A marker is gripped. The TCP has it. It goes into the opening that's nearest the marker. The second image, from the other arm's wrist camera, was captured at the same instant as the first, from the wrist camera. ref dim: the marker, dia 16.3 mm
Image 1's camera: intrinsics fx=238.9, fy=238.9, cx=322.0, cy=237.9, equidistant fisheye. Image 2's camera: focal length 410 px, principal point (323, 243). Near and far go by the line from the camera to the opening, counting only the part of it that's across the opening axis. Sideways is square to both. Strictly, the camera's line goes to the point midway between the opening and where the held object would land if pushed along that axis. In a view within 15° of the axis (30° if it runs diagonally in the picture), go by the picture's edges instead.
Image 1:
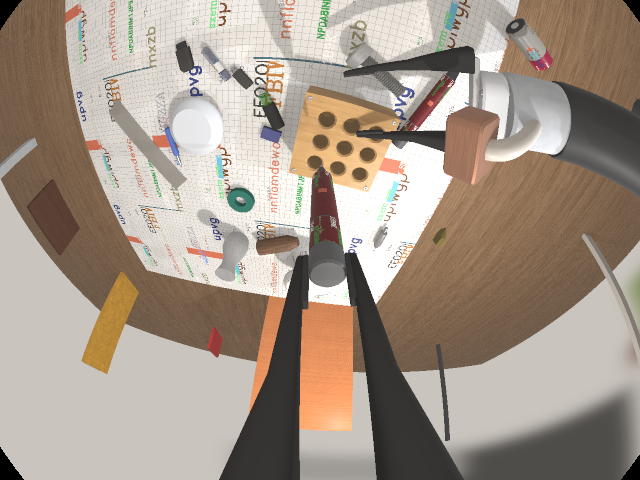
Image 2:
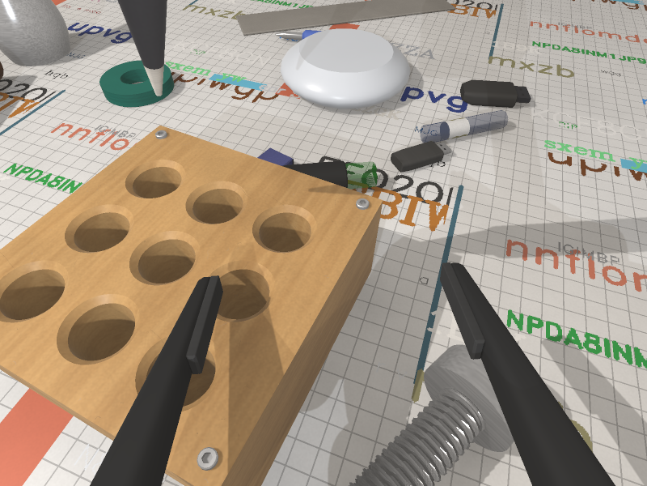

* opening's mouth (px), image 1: (320, 142)
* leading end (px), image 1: (321, 165)
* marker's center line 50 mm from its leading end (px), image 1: (322, 185)
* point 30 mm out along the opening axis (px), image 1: (318, 154)
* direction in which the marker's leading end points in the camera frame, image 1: [-0.02, -0.57, 0.82]
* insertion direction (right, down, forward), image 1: [0.06, -0.72, 0.69]
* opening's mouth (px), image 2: (216, 201)
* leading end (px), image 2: (158, 94)
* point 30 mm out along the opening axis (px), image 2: (197, 127)
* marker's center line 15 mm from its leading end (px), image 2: (149, 40)
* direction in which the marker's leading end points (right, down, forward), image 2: [-0.19, 0.54, 0.82]
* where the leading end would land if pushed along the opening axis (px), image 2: (195, 206)
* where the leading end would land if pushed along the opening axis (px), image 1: (323, 147)
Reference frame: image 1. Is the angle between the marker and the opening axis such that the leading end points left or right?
left
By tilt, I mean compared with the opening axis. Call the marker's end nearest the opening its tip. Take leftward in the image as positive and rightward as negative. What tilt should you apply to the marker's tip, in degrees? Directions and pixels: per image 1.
-3°
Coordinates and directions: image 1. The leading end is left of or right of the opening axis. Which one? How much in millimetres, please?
right, 4.5 mm
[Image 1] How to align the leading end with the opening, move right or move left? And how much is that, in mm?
left, 4.5 mm
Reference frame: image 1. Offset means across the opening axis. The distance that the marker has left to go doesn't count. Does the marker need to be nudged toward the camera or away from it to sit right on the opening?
Toward it
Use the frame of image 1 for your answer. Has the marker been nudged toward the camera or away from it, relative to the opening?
Away from it
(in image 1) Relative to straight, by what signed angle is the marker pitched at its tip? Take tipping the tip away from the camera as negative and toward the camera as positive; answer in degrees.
-12°
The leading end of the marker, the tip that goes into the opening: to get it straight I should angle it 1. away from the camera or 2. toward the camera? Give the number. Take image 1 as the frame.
2
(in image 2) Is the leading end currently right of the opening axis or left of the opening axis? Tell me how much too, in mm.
left, 7.4 mm
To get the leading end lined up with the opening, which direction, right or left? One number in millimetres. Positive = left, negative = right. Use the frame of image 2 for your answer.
-7.4
